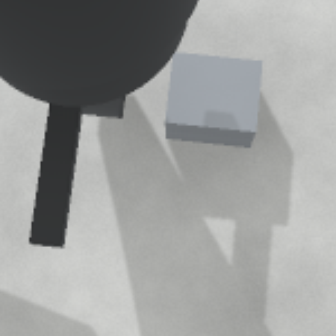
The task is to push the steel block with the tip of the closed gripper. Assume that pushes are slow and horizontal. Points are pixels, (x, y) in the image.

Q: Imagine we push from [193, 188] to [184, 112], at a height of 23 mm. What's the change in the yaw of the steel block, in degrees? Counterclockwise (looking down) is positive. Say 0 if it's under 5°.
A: -17
